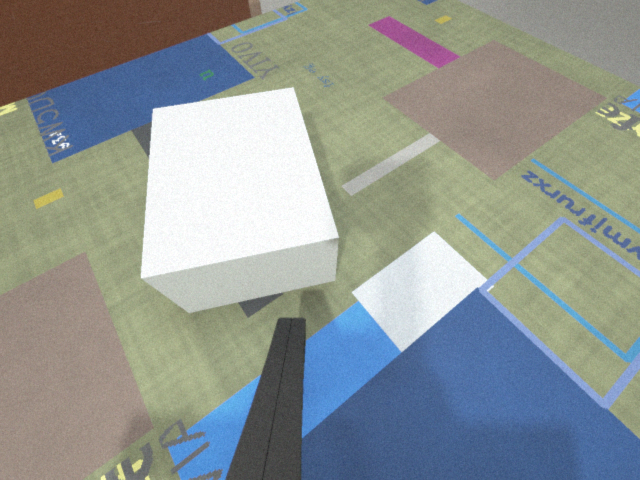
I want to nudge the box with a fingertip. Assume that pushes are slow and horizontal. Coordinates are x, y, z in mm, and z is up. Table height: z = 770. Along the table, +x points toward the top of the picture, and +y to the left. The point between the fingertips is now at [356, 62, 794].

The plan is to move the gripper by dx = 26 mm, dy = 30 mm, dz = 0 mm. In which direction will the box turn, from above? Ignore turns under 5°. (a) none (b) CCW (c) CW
c

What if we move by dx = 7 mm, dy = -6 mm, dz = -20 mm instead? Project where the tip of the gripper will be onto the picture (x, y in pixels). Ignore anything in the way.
[315, 319]

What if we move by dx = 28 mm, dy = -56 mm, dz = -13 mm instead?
[444, 259]

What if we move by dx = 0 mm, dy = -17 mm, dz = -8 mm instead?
[345, 331]

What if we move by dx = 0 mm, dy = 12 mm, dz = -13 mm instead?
[260, 334]

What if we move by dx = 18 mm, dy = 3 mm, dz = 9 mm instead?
[283, 259]

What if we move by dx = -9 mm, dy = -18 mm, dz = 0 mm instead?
[352, 356]
